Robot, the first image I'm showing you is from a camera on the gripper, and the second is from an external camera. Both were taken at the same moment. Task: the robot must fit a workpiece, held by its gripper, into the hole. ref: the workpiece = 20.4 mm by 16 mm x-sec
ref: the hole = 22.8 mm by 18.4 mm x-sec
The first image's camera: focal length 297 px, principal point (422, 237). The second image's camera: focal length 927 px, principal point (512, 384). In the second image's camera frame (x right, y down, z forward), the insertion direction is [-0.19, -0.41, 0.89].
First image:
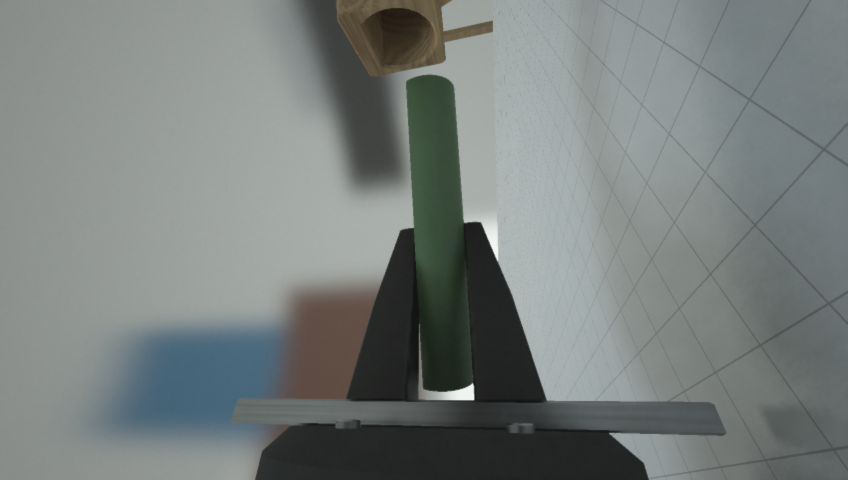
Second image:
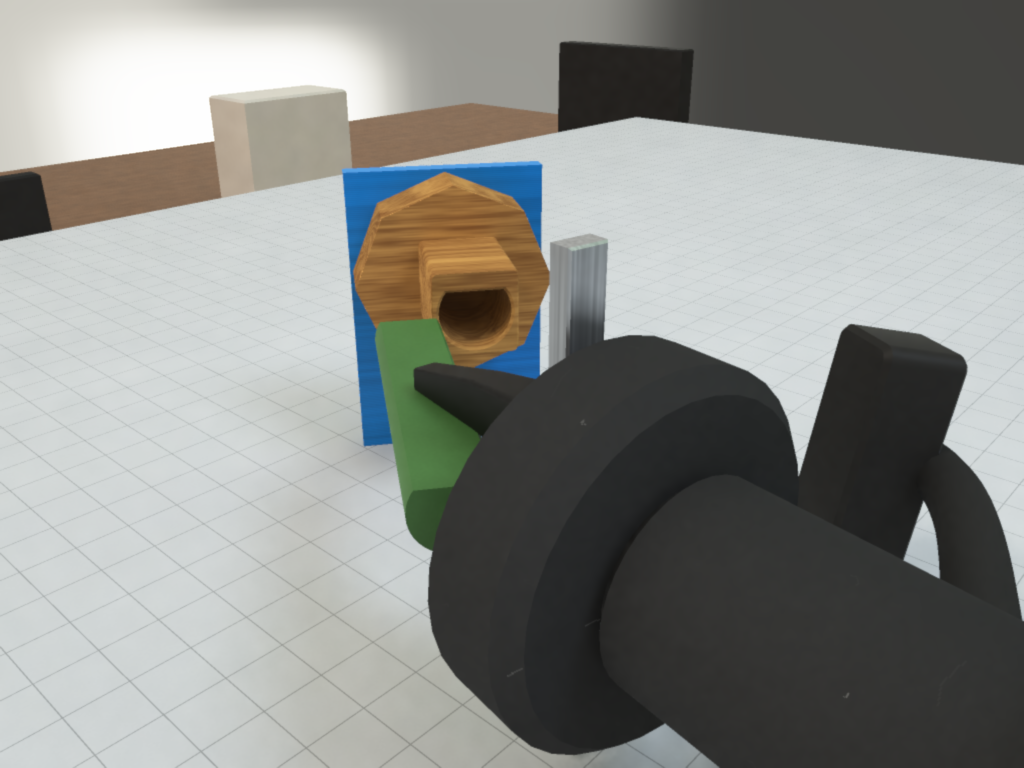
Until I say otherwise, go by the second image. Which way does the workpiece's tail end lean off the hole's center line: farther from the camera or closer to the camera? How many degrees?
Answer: closer, 1 degree
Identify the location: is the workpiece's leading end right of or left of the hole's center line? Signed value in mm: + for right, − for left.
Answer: -21.7
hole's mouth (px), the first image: (397, 42)
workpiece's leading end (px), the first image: (426, 92)
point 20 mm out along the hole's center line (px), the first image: (401, 105)
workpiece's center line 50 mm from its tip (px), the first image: (435, 226)
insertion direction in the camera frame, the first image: [-0.08, -0.99, 0.09]
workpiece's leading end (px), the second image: (409, 338)
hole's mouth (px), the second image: (475, 313)
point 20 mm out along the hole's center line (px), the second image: (486, 336)
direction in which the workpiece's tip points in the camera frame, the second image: [-0.19, -0.39, 0.90]
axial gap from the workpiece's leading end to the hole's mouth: 4.4 mm
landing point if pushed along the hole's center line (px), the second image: (407, 333)
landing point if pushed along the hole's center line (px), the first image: (425, 81)
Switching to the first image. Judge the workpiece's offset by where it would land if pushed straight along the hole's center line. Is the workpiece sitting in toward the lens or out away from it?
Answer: out
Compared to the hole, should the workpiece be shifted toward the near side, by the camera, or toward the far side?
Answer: Toward the near side, 20.0 mm.
